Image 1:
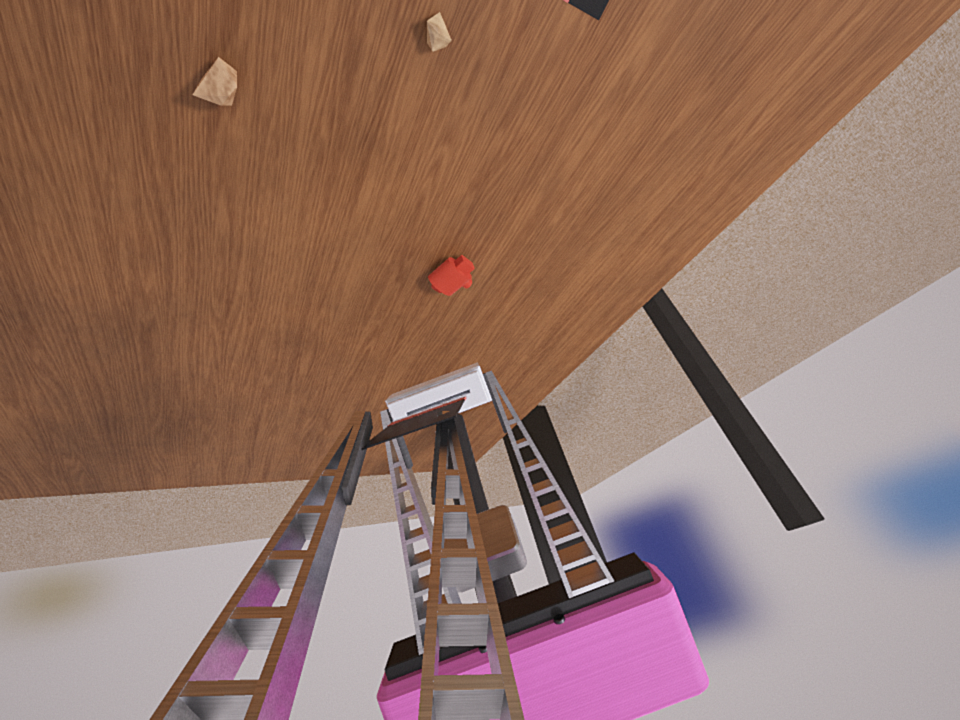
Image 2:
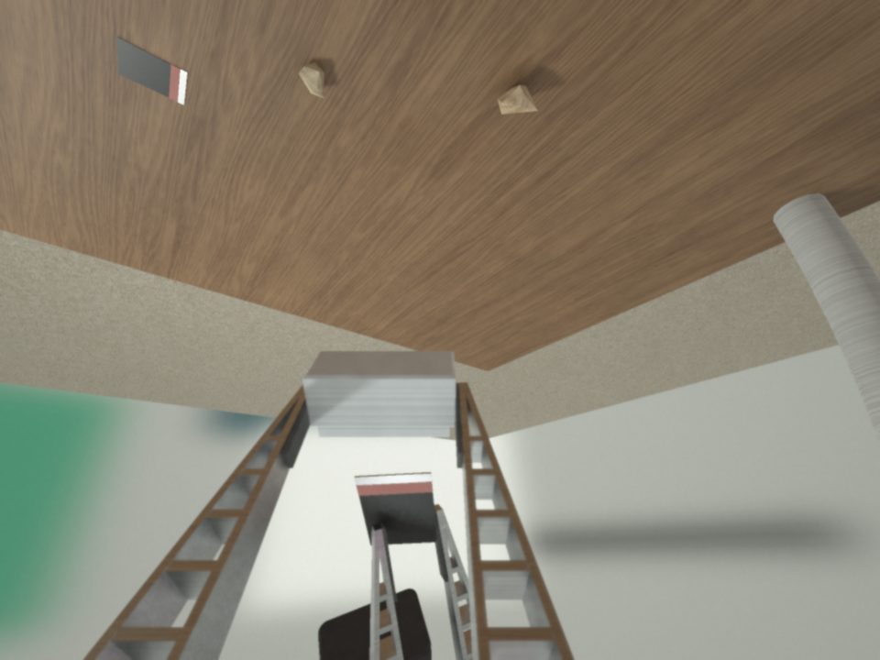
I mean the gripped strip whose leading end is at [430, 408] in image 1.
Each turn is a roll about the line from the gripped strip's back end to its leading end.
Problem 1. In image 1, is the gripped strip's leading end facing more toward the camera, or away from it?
away
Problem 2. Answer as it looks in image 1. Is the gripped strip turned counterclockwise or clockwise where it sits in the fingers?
counterclockwise
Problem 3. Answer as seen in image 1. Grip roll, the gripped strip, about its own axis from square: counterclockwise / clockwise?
counterclockwise
